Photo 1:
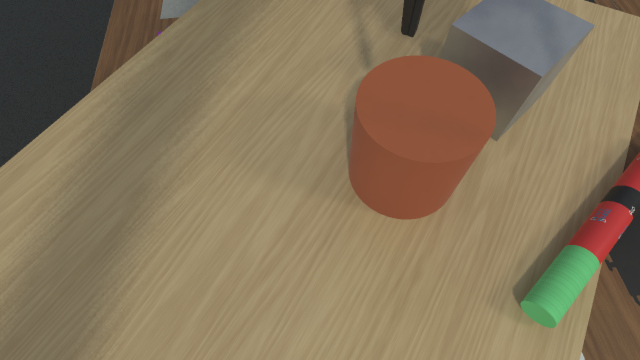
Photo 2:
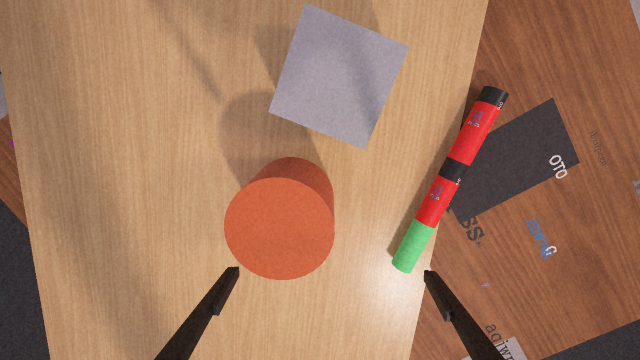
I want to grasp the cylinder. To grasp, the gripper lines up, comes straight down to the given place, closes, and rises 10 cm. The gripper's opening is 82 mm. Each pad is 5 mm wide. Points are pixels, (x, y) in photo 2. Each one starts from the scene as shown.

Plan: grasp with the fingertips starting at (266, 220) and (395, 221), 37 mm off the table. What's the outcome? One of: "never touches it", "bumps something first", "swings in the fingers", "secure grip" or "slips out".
bumps something first

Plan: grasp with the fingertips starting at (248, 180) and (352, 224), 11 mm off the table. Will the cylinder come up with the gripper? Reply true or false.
true

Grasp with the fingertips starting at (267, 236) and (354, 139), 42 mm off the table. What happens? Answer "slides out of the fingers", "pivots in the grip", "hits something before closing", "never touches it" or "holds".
hits something before closing

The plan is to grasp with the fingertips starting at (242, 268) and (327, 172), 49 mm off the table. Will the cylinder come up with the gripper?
Yes

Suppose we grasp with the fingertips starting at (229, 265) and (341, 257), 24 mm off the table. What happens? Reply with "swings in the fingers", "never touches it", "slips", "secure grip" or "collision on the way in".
never touches it

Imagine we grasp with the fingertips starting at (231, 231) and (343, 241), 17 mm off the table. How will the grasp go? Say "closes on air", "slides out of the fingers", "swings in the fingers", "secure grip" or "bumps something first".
slides out of the fingers
